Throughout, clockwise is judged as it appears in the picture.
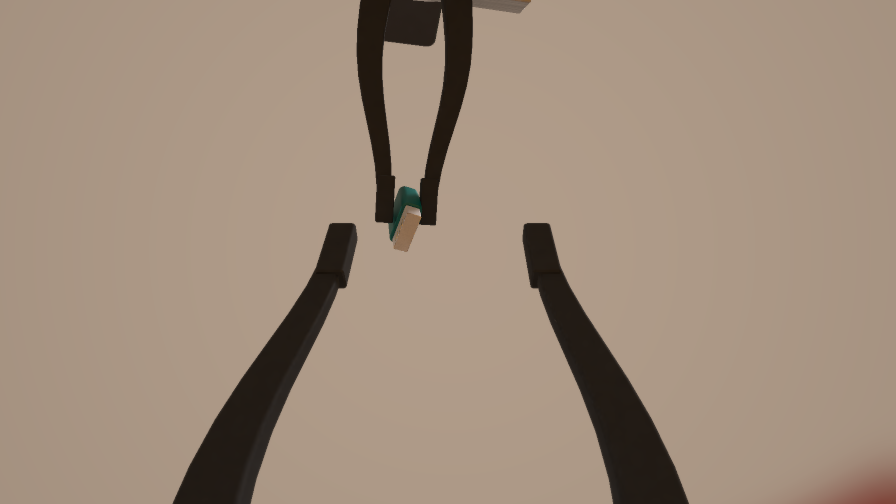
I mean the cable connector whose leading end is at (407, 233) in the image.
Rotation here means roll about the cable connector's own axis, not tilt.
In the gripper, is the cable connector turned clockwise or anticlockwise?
clockwise
